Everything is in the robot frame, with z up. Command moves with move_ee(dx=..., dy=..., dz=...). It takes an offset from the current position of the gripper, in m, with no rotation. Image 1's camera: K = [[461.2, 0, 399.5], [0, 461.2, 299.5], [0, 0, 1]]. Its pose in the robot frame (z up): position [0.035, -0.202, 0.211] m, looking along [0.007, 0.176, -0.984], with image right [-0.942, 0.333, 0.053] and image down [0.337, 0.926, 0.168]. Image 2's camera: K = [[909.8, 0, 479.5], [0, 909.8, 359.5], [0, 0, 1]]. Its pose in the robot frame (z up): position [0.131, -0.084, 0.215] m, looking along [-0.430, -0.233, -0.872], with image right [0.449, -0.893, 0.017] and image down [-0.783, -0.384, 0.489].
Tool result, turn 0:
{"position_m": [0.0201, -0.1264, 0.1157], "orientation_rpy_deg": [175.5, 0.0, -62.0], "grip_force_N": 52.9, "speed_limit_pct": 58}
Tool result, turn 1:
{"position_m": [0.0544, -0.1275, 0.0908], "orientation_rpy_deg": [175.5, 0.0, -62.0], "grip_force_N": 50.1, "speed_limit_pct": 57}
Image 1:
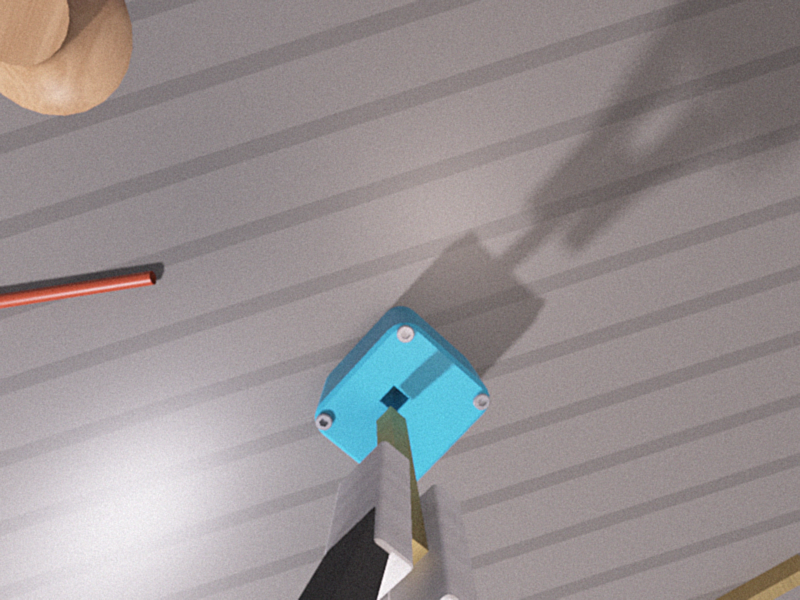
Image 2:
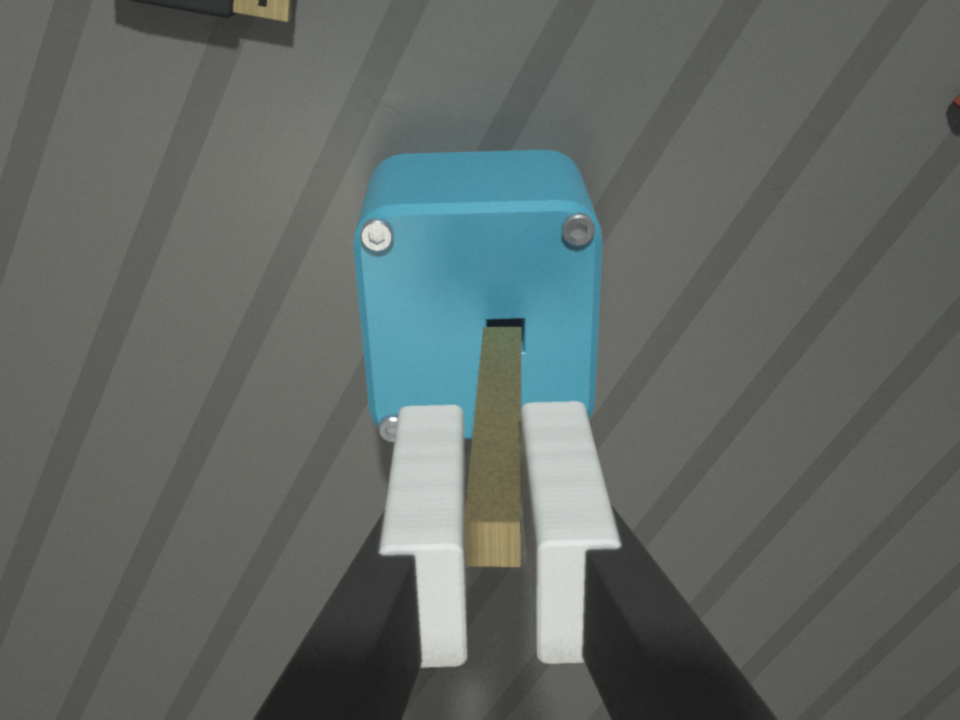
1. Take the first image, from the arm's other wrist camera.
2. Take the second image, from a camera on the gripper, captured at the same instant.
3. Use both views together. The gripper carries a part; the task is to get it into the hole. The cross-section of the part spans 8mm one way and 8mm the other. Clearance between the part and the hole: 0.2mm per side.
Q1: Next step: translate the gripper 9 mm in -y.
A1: move_ee(dx=0.0000, dy=-0.0090, dz=0.0000)
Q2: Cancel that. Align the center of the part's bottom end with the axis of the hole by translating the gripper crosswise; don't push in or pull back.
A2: move_ee(dx=-0.0029, dy=-0.0028, dz=0.0000)
